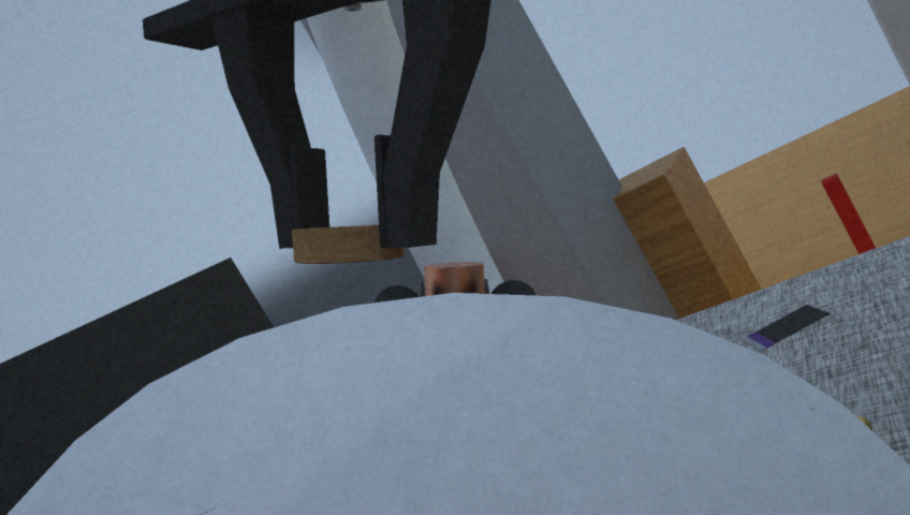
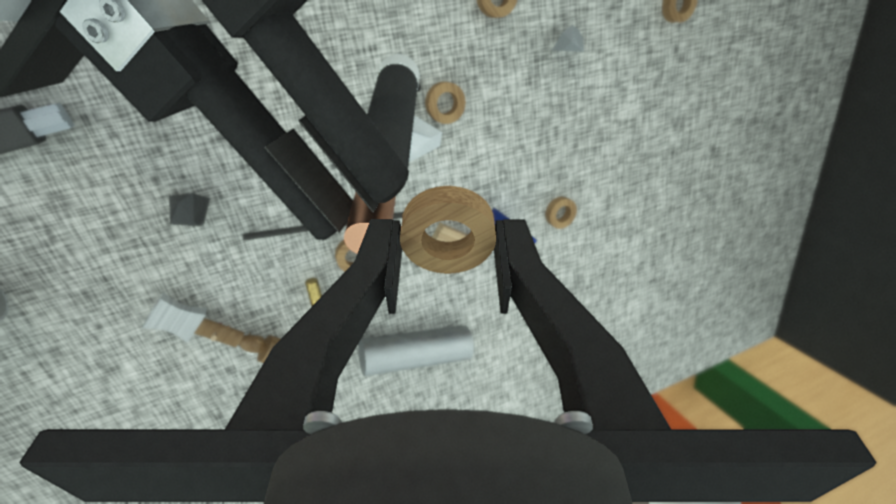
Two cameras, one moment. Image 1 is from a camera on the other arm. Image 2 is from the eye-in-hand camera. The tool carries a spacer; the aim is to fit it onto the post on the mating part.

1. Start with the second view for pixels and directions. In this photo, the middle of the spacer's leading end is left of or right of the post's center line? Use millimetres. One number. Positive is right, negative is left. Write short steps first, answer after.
Leading end at [448, 222], post at [366, 240]
Gap along the axis ≈ 1.8 mm
Pushed straight on, it lands at [448, 218]
Its miss has a component of 78.4 px right
Scale that way ≈ 3.51 px/mm
Offset = 78.4 / 3.51 = 22.3 mm
Answer: 22.3

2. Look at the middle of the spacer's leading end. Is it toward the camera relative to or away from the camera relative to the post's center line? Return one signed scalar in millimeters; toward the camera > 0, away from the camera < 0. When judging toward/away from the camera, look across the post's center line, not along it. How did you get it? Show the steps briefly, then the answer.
The second view: leading end at [448, 222], post at [366, 240]
The first view: leading end at [350, 259], post at [453, 264]
Let g be the gap along the axis, d the offset away from the second view's camera, and s the offset to the right in the second view
s ≈ 22.4 mm
In the second view it looks -9.0 mm out along the axis: 0.69 g + 0.72 d - 0.09 s = -9.0
In the first view it looks 2.4 mm out along the axis: 1.0 g + 0.06 d + 0.06 s = 2.4
Solving: g = 1.7 mm, d = -11.4 mm
Answer: 11.4

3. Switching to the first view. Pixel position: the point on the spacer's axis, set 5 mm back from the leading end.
[348, 237]

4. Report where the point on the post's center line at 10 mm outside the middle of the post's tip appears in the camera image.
[451, 219]

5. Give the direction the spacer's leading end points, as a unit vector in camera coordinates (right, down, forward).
[0.05, 1.00, 0.07]

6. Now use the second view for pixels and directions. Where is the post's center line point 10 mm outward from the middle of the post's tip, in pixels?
[362, 264]

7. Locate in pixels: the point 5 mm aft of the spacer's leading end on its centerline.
[448, 234]

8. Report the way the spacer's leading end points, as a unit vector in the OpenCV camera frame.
[0.00, -0.70, 0.72]

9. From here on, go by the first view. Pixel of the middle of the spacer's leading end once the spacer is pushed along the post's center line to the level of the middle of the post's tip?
[350, 266]
